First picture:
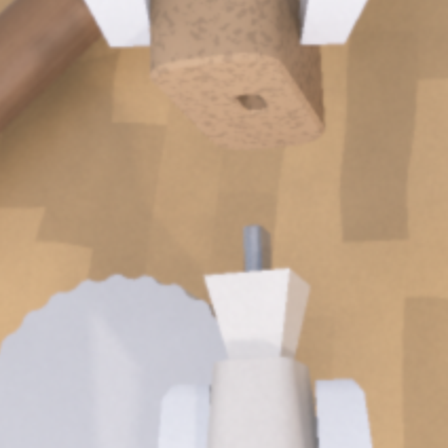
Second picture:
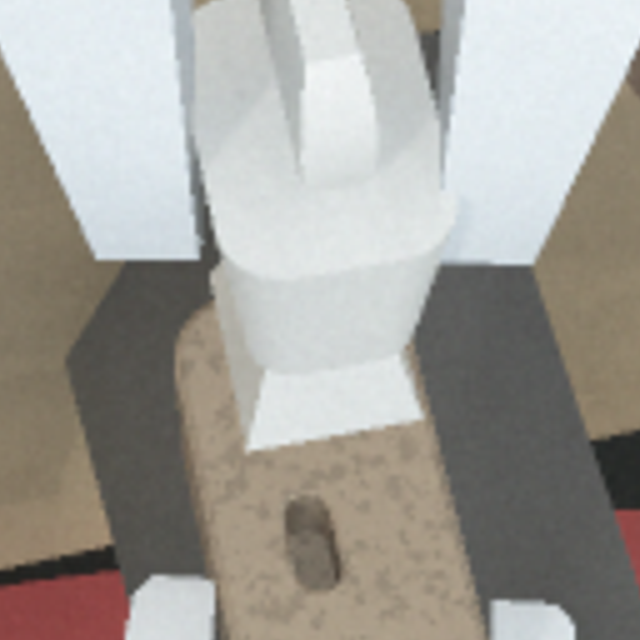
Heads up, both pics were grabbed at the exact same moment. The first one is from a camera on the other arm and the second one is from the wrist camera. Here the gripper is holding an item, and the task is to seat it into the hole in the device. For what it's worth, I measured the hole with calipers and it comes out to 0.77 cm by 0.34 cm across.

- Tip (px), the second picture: [314, 393]
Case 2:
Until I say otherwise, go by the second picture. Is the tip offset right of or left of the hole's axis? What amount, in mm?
0.1 mm right
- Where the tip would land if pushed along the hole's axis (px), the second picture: [314, 497]
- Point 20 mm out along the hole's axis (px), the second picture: [312, 423]
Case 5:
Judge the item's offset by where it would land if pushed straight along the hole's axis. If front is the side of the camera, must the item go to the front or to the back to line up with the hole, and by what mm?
To the front, 3.4 mm.
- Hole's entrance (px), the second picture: [312, 540]
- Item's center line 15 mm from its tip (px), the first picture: [261, 339]
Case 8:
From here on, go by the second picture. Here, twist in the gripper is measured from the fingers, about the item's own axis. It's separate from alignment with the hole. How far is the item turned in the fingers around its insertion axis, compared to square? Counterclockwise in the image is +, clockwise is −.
12.1°
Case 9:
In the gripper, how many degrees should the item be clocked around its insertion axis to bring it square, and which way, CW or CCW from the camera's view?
12.1° CW
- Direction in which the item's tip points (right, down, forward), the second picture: [0.00, 0.44, 0.90]
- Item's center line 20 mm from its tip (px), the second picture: [315, 251]
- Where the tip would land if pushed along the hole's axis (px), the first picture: [252, 112]
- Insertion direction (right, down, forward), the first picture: [-0.03, -0.93, 0.35]
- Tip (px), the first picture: [256, 230]
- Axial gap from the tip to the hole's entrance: 17.5 mm
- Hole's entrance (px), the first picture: [252, 104]
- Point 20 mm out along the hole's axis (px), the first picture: [257, 242]
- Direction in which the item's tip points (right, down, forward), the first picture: [-0.03, -0.93, 0.35]
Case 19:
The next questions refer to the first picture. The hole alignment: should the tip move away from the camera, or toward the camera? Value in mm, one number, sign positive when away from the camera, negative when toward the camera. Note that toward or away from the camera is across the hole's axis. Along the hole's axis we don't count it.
-3.4
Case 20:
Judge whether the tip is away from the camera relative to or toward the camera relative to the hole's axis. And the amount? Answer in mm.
3.4 mm away
